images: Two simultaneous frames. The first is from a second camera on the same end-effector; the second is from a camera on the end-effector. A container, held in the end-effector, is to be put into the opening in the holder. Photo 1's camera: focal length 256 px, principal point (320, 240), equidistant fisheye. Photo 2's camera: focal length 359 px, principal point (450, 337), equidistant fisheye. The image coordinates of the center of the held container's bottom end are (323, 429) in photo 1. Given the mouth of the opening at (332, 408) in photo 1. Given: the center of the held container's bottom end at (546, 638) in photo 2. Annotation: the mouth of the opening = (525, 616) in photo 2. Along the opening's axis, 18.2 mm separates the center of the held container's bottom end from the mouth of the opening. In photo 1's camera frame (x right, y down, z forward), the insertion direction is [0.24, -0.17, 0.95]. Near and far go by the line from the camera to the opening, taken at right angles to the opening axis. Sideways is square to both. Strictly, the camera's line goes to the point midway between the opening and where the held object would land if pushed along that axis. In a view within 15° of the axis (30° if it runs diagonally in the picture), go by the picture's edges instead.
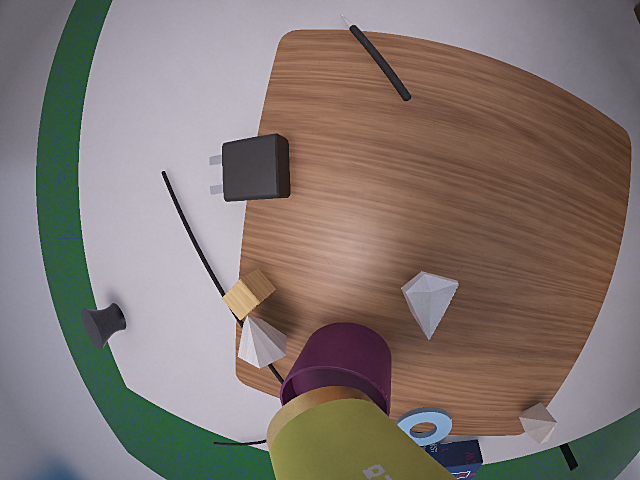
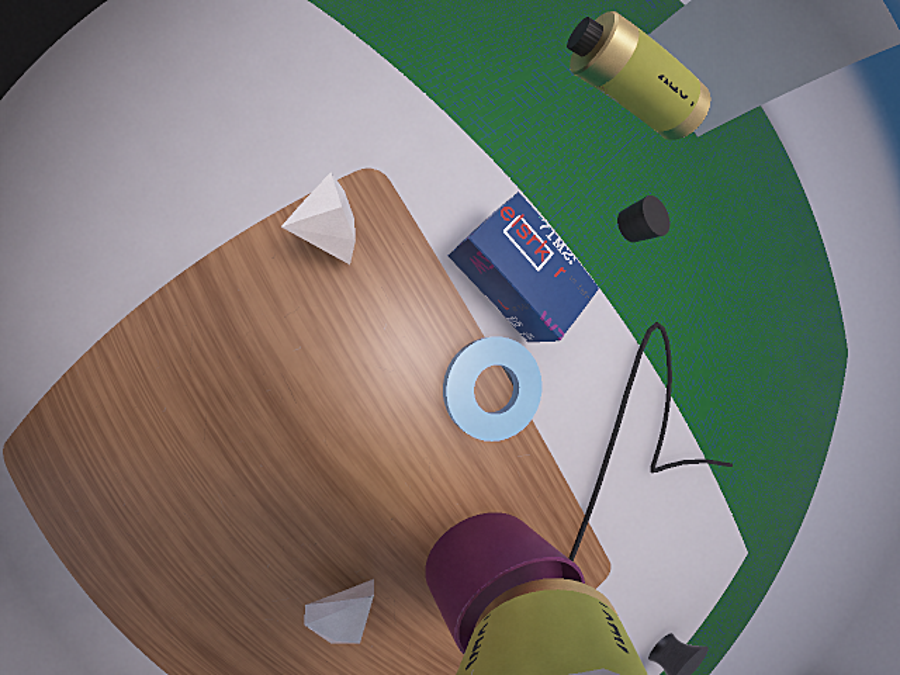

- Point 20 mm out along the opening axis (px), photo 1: (325, 432)
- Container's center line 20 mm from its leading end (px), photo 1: (336, 452)
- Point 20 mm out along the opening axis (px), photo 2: (546, 640)
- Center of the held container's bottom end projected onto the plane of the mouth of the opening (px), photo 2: (527, 616)
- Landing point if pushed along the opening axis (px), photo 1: (330, 408)

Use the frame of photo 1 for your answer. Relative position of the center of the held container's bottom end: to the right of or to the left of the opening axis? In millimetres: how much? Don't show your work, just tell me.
Left, 2 mm

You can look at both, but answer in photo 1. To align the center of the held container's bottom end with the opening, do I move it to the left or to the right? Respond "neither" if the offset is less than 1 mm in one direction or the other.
Right

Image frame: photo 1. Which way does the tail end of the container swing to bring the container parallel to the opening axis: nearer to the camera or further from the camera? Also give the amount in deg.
Further, 18°

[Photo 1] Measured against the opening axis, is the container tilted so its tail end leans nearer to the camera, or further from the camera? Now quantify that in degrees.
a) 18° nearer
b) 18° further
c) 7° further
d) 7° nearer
a

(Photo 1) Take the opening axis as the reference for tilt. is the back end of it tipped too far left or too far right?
right

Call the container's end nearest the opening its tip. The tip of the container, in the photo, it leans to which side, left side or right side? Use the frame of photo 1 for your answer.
left

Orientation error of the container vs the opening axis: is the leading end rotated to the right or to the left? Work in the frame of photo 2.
Right
